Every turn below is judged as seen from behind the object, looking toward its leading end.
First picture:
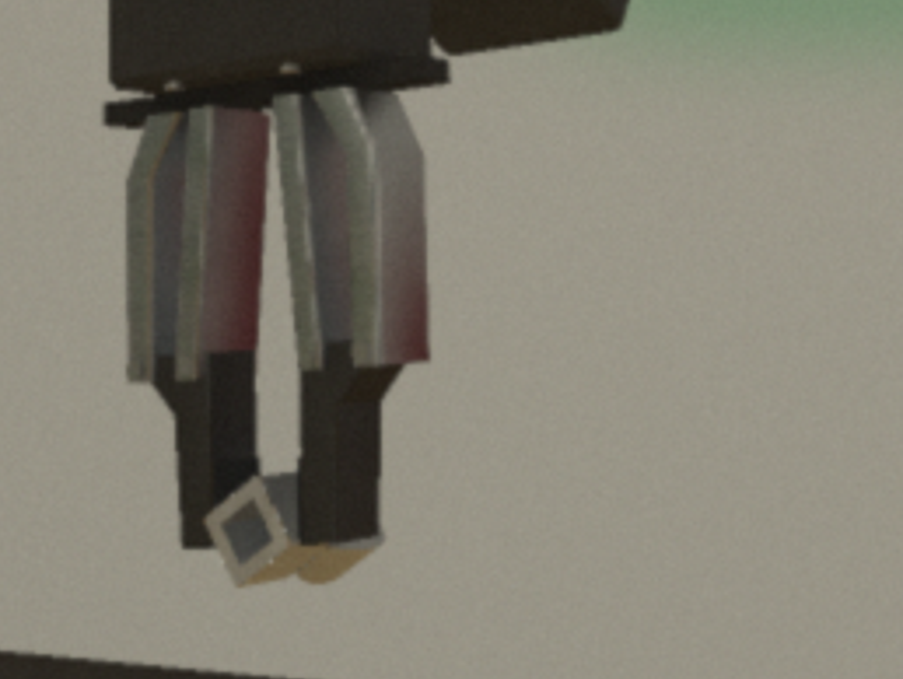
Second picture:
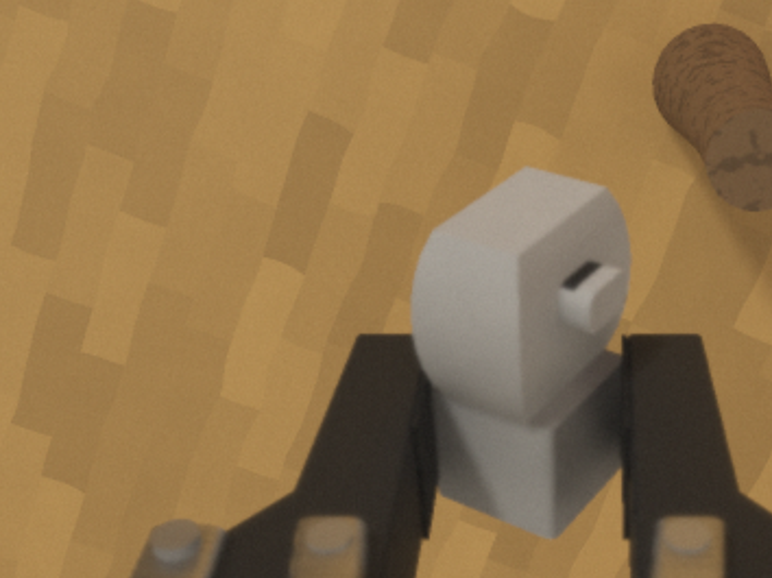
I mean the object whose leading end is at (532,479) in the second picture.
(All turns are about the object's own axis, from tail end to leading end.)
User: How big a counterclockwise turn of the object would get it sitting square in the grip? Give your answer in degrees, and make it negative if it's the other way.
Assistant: +30

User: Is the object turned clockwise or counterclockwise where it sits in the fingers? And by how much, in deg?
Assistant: 30° clockwise

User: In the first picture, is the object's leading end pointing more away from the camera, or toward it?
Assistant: Toward
